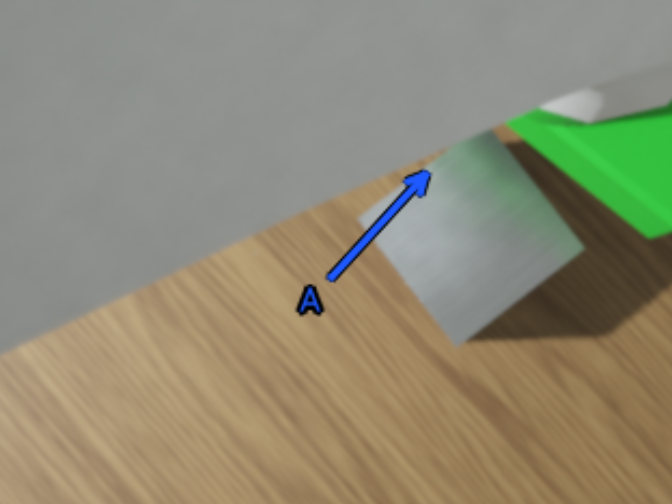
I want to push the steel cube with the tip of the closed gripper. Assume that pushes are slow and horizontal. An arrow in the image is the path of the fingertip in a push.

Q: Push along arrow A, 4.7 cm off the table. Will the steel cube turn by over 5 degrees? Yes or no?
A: Yes
